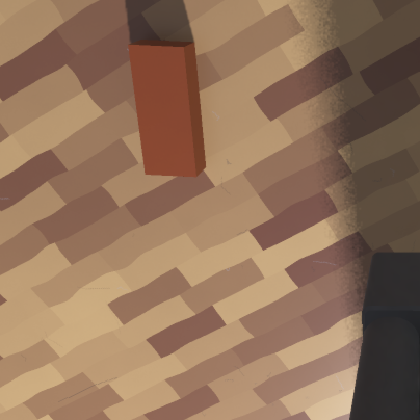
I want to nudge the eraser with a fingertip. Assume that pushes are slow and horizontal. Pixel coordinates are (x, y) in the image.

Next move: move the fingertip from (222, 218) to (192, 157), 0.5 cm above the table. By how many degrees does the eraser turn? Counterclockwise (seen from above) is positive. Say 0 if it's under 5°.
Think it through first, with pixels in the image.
In the image, it goes mostly up.
The center of mass is at (169, 109).
The push's line passes through the center of mass.
Pushing up, through the center of mass, slides it with almost no turn.
Answer: 0
